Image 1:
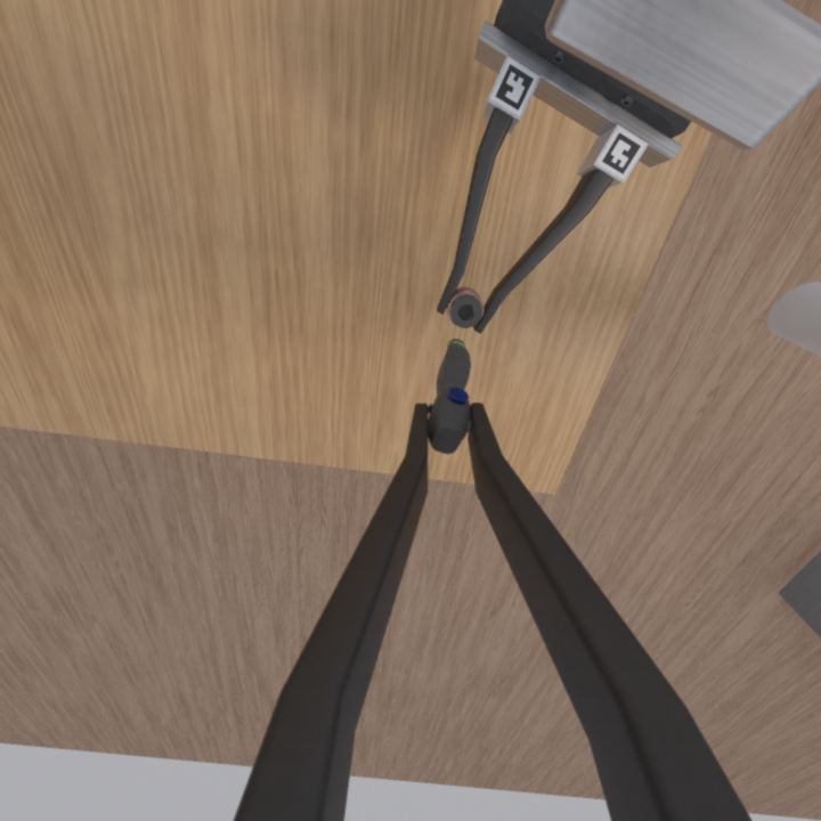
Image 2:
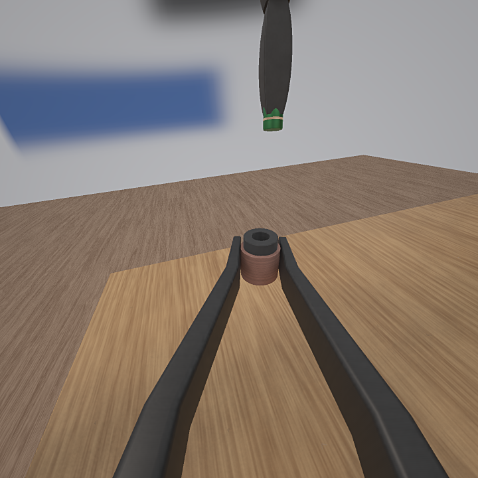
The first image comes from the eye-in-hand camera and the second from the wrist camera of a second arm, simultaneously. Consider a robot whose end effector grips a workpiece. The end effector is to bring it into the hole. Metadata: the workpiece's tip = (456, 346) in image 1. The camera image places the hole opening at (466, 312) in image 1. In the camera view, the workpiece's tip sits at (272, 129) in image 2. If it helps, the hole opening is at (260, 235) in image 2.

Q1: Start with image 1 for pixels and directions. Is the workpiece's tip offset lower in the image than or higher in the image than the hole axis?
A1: lower
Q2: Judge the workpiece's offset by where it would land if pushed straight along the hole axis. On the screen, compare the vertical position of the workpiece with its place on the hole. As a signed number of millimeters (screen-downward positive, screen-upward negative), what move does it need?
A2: -5.3 mm
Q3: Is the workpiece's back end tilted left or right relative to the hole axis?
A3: left
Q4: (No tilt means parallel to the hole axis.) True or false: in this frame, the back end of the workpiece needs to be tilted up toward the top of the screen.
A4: True
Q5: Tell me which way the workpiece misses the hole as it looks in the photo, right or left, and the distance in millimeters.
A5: Left, 6.6 millimeters
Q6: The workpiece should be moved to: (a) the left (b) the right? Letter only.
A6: b
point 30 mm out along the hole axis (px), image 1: (469, 325)
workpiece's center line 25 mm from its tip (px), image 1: (452, 376)
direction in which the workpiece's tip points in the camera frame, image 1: [0.15, -0.60, 0.79]
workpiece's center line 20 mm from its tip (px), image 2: (274, 71)
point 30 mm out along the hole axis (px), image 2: (263, 174)
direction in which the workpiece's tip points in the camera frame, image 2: [0.03, 0.94, 0.34]
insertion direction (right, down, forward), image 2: [0.02, 0.86, 0.51]
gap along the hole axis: 46.5 mm
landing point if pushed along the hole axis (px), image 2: (266, 228)
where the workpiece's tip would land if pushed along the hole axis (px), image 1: (453, 322)
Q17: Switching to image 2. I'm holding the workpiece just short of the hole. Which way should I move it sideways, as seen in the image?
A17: Left.
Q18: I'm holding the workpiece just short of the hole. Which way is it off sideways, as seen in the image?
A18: Right.
